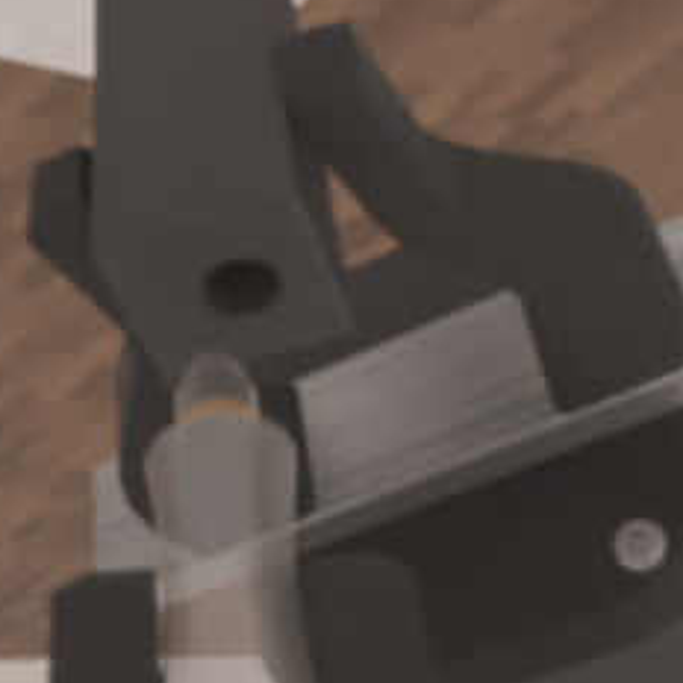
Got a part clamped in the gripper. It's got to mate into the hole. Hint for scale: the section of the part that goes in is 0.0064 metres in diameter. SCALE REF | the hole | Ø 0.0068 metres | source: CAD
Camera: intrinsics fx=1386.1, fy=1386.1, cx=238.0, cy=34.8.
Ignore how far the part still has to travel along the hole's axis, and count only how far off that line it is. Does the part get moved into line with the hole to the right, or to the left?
right

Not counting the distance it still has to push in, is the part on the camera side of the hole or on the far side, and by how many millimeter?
On the far side, 5.9 mm.

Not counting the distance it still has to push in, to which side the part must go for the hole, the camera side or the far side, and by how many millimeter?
To the camera side, 5.9 mm.
